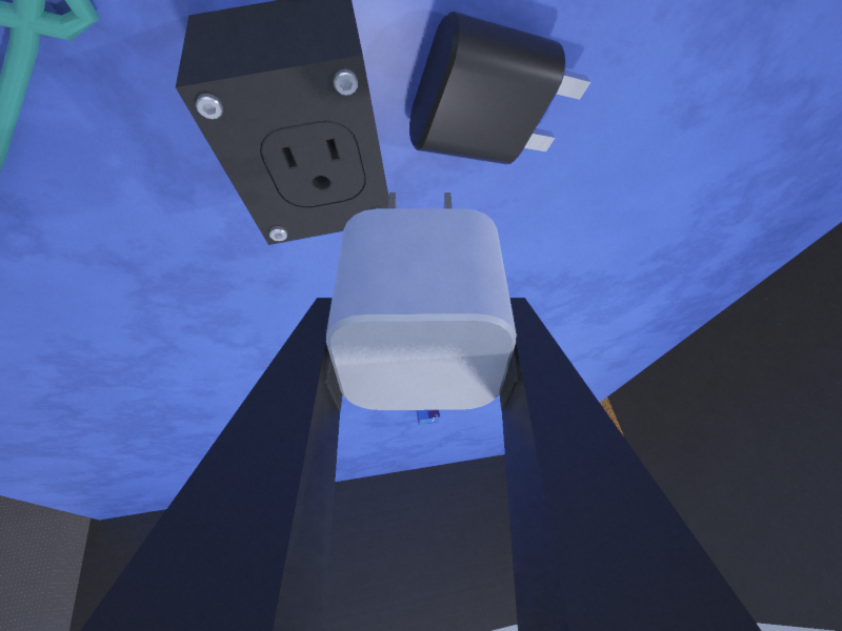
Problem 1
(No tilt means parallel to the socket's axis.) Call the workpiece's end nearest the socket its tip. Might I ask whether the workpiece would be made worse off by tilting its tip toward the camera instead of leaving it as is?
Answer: No

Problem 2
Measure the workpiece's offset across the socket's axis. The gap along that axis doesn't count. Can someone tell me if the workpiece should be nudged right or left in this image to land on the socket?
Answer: It should be nudged left.

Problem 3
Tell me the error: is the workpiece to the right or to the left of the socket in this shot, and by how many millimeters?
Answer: To the right, 25.5 millimeters

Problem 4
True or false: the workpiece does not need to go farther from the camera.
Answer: False

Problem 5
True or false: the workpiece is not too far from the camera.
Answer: True

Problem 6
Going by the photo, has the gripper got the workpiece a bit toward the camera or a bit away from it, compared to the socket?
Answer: A bit toward the camera, 9.1 mm.

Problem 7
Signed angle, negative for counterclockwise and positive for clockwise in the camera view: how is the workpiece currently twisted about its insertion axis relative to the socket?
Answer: 5°

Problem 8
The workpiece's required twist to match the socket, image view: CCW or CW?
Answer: CCW

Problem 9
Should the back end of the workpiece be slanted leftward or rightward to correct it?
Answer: It should be slanted rightward.
